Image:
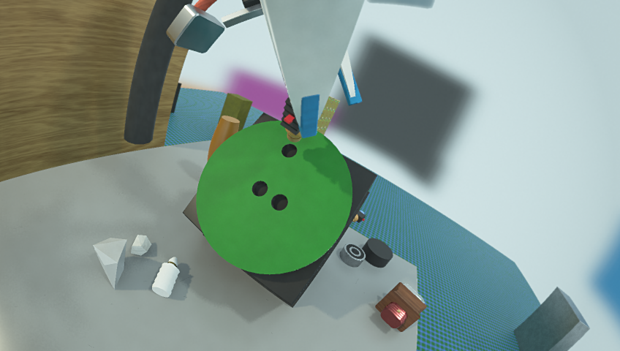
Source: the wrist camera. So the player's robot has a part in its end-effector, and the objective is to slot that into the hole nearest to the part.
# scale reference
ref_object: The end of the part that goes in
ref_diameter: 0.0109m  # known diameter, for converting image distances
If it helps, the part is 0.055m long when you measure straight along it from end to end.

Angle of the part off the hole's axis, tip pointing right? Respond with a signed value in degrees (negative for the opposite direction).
-19
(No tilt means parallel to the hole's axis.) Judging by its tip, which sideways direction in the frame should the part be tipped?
Right
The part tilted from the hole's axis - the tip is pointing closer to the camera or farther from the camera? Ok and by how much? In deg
Closer, 1°
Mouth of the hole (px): (289, 150)
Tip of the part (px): (293, 136)
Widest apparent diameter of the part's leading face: 14 px
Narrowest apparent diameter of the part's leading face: 11 px
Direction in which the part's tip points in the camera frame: [-0.24, 0.46, 0.86]
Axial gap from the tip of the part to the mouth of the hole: 18 mm
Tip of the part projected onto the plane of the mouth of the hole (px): (296, 148)
